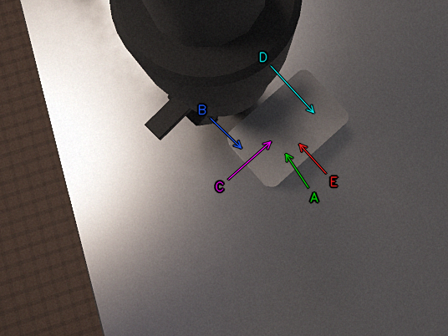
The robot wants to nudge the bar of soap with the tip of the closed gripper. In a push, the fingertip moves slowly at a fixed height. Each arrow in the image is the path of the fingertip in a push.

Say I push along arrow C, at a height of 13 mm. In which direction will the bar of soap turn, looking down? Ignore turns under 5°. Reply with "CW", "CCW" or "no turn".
no turn
